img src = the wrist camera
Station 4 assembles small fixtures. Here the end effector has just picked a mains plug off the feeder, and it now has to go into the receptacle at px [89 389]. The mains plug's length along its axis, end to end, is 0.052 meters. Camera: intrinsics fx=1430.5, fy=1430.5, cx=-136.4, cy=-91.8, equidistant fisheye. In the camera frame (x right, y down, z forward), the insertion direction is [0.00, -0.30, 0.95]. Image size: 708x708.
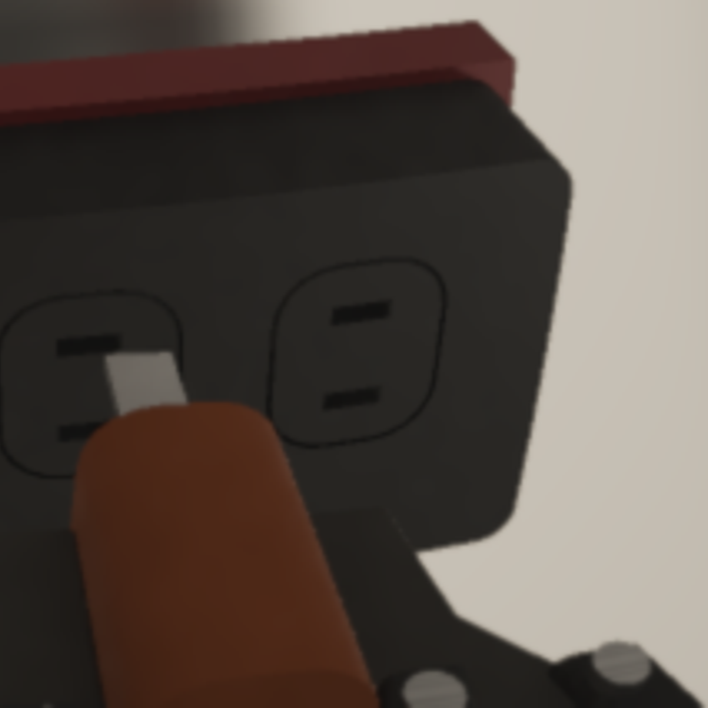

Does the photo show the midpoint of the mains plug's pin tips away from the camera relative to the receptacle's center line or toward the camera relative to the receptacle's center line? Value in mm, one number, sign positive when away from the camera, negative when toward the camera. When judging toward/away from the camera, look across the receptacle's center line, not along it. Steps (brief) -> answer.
Tip at (130, 411), receptacle at (89, 389)
Gap along the axis ≈ 24.1 mm
Pushed straight in, it lands at (96, 280)
Its miss has a component of 103.7 px toward the camera
Scale that way ≈ 7.04 px/mm
Offset = 103.7 / 7.04 = 14.7 mm
So: -14.7
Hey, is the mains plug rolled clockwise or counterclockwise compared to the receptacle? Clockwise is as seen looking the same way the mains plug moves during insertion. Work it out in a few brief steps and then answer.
Across its tip, its midline runs from (98, 412) to (162, 409)
Matched to the receptacle, that would run from (98, 414) to (162, 407)
So it's rolled about 5° clockwise
So: clockwise
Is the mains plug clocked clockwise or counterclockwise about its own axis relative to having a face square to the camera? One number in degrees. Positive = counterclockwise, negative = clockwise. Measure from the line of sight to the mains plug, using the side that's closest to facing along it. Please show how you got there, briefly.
Across its tip, its midline runs from (98, 412) to (162, 409)
Square to the camera, that would run from (99, 419) to (162, 402)
So it's rolled about 17° clockwise
So: -17
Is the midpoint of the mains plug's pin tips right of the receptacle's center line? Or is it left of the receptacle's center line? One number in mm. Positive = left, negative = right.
-3.7
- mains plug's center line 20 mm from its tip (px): (166, 547)
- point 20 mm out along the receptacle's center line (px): (114, 500)
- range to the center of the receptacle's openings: 17.0 cm
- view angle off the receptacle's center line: 38°
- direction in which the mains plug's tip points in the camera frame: [0.00, -0.29, 0.96]
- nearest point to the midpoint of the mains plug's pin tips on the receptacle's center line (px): (120, 525)
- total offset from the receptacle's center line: 15.2 mm
